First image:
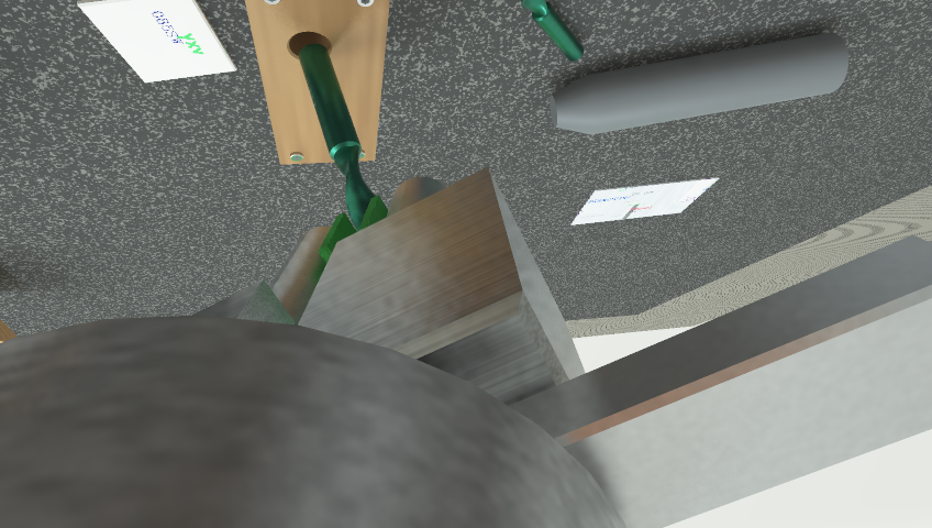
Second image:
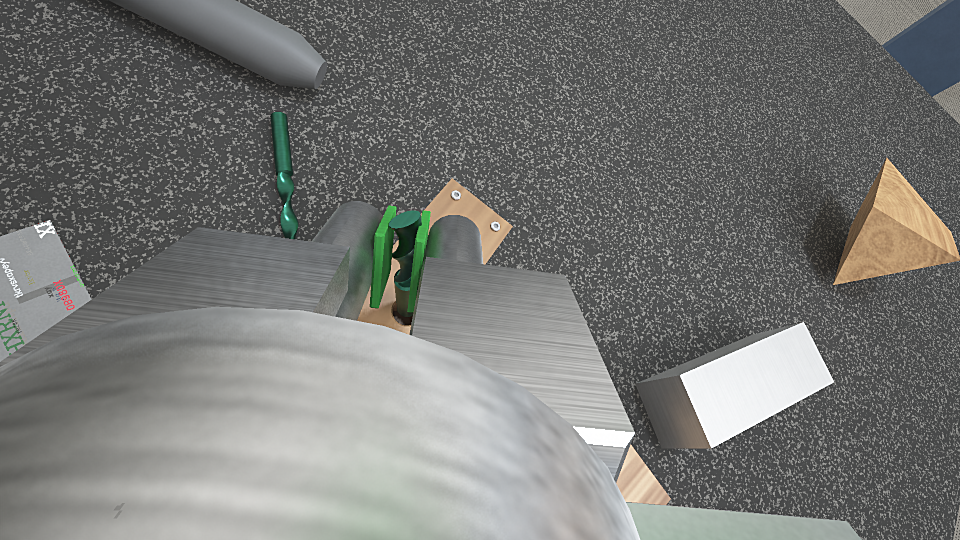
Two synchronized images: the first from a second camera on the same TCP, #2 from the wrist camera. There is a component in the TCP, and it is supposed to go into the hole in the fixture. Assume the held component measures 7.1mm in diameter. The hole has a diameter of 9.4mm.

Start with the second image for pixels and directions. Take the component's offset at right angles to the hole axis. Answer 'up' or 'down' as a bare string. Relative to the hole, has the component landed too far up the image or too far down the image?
up
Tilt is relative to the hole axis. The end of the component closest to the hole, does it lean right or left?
It leans right.
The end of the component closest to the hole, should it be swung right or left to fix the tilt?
It should be swung left.
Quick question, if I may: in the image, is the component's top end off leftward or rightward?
It is off 12° leftward.
